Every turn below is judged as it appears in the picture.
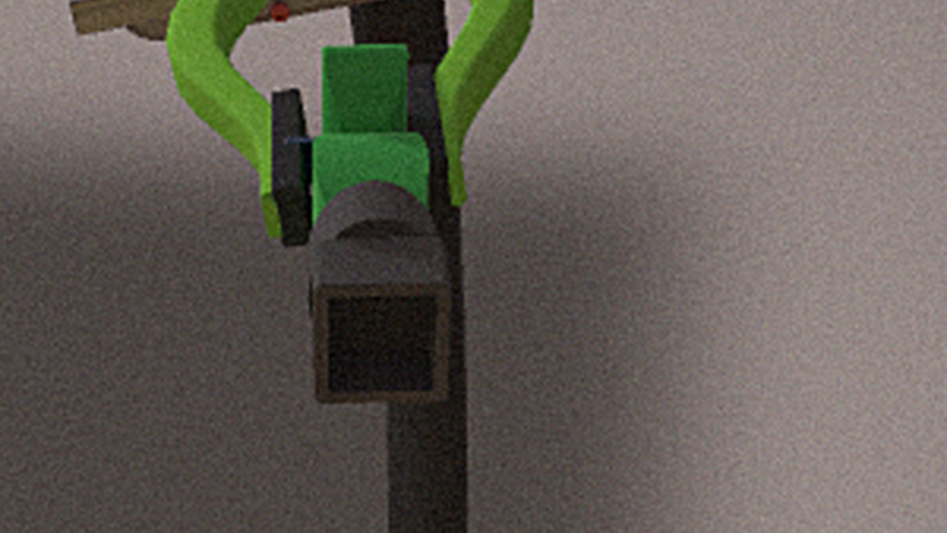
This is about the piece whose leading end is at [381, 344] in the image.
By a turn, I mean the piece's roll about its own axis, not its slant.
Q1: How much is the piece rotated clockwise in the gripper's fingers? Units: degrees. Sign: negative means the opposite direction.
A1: 10
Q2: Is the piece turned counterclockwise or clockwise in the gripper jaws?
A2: clockwise
